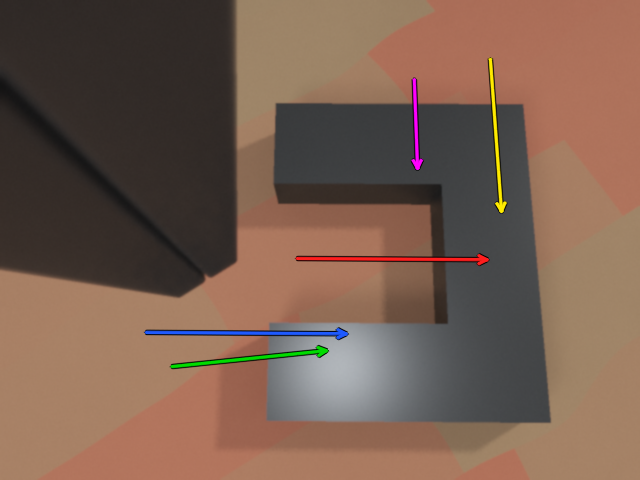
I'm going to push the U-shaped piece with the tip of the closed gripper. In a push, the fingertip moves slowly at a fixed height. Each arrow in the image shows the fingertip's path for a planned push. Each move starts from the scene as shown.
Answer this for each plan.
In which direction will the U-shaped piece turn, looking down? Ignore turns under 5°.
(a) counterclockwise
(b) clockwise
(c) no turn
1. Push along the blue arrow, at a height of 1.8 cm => a
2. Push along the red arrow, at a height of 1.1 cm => c
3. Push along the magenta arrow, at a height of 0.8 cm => c
